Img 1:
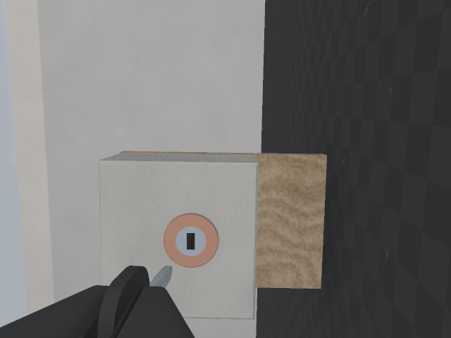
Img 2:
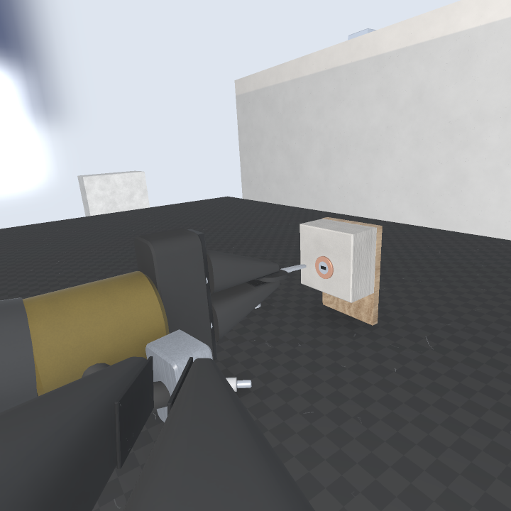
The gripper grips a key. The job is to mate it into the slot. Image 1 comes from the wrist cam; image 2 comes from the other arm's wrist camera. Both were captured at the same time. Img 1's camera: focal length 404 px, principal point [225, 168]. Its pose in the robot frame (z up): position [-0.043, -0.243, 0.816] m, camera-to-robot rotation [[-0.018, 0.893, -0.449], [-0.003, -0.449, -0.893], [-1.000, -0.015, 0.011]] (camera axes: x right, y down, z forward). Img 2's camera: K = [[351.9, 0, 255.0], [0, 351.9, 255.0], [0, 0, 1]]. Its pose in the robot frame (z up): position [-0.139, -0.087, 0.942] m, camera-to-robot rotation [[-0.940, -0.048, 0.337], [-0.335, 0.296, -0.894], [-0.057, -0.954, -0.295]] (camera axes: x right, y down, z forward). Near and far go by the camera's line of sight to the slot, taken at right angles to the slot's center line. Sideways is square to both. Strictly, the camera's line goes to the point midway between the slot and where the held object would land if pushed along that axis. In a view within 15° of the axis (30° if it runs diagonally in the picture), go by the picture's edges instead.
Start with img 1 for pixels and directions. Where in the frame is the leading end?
[168, 268]

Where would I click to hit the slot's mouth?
[190, 241]

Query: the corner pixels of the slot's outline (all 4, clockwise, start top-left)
[186, 232], [194, 233], [194, 249], [186, 249]

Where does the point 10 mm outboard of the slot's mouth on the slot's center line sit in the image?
[188, 249]

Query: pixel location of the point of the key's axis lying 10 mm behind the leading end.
[161, 278]

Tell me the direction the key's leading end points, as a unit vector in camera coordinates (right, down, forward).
[0.10, -0.10, 0.99]

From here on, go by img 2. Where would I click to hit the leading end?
[305, 265]

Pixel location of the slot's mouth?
[323, 267]

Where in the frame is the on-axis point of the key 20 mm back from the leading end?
[289, 269]

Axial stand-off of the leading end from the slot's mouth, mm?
19.1 mm

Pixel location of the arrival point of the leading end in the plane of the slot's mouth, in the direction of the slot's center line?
[320, 261]

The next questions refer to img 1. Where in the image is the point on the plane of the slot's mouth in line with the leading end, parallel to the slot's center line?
[176, 250]

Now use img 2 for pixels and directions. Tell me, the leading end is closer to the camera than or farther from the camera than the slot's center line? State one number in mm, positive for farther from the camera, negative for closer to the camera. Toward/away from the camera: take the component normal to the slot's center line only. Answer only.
+0.8

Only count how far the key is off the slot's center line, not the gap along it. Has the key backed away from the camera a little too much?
Yes

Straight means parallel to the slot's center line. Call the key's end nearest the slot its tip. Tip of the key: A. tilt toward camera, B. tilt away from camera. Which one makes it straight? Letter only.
A

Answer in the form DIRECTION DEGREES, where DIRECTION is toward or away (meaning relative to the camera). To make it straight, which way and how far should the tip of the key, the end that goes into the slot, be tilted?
toward 4

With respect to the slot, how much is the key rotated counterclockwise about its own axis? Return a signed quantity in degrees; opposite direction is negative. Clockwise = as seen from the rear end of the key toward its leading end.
0

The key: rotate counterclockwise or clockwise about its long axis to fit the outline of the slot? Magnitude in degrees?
0 deg

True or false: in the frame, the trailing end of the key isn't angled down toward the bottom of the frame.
True

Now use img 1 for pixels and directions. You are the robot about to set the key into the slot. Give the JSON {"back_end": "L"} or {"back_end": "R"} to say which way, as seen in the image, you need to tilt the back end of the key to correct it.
{"back_end": "R"}

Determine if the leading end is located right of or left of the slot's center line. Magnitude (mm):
4.2 mm left
